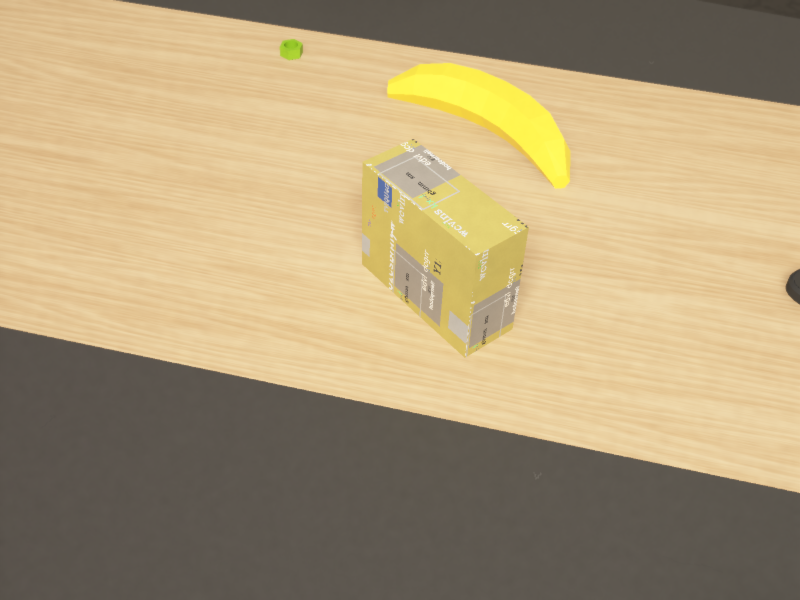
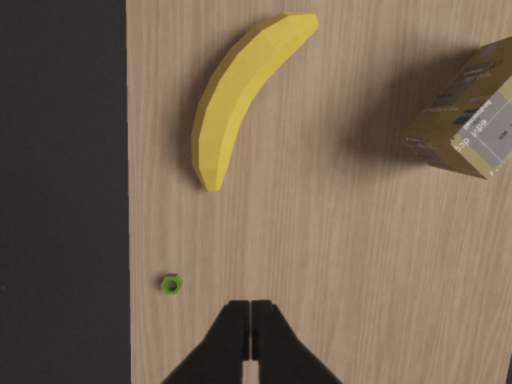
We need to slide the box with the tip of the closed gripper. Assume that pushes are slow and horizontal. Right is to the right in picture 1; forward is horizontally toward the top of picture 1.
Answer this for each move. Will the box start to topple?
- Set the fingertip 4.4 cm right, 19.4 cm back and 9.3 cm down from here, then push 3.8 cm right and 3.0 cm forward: No.
